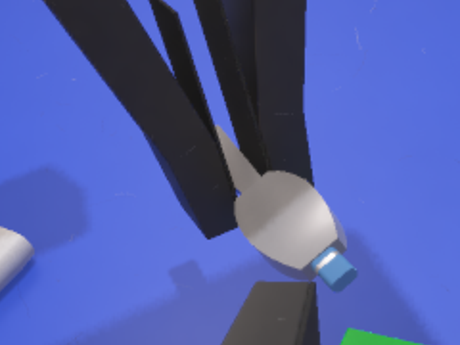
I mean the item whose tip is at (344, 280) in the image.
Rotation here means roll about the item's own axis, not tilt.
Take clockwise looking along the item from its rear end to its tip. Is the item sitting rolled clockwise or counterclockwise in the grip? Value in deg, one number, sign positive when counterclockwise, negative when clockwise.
-20
